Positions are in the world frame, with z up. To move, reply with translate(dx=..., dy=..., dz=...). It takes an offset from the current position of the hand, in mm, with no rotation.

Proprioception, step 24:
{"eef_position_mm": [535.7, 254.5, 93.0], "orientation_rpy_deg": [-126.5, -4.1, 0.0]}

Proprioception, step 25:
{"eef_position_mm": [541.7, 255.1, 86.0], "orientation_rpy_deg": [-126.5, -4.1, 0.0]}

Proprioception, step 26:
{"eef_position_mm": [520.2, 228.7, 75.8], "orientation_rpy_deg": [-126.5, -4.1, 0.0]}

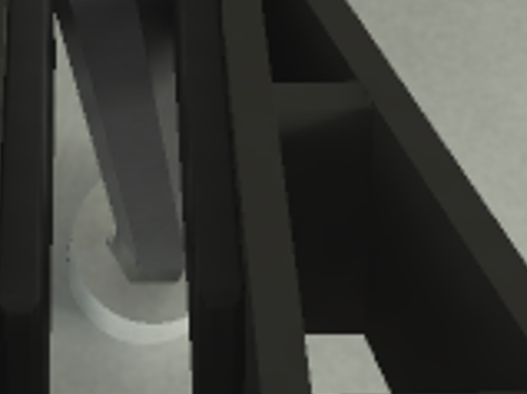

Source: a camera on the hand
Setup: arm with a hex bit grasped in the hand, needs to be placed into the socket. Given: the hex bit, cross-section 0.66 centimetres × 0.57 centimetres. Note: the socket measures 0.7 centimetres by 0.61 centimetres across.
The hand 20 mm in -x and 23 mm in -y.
translate(dx=-20.0, dy=-23.0, dz=0.0)
